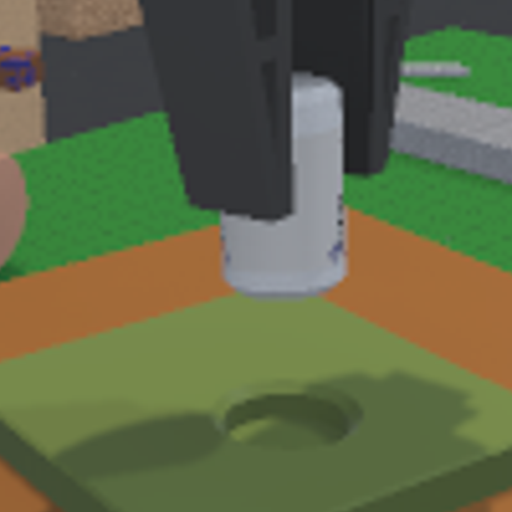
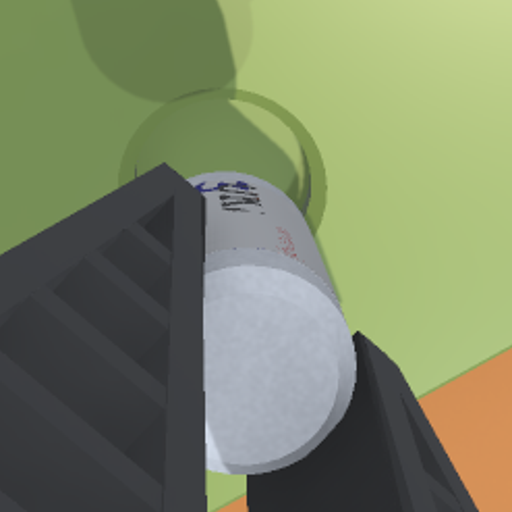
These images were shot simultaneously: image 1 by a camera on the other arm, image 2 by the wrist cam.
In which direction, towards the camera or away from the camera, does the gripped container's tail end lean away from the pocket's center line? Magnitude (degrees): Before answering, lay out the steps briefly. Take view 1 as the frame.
If it were straight, the gripped container would be seen about 67° from end-on
It's seen about 73° from end-on
Its tail end leans 73 - 67 = 6° away from the camera, so its leading end points towards the camera
Final answer: Away, 6°
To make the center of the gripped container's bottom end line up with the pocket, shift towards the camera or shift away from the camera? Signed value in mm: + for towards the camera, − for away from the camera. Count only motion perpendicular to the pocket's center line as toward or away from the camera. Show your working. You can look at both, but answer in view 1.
View 1: leading end at [284, 285], pocket at [286, 413]
View 2: leading end at [221, 255], pocket at [222, 189]
Let g be the gap along the axis, d the offset away from view 1's camera, and s the offset to the right in view 1
s ≈ -0.5 mm
In view 1 it looks 22.5 mm out along the axis: 0.89 g + 0.46 d = 22.5
In view 2 it looks 0.5 mm across the axis (right is positive): 1.0 d - 0.03 s = 0.5
Solving: g = 25.0 mm, d = 0.5 mm
Final answer: 0.5
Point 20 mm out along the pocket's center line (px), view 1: [287, 313]
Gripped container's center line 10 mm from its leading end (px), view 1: [282, 230]
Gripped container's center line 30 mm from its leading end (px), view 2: [243, 356]
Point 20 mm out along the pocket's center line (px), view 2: [217, 243]
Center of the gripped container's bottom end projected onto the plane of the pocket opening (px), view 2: [225, 186]
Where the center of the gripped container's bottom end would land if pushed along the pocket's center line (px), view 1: [283, 411]
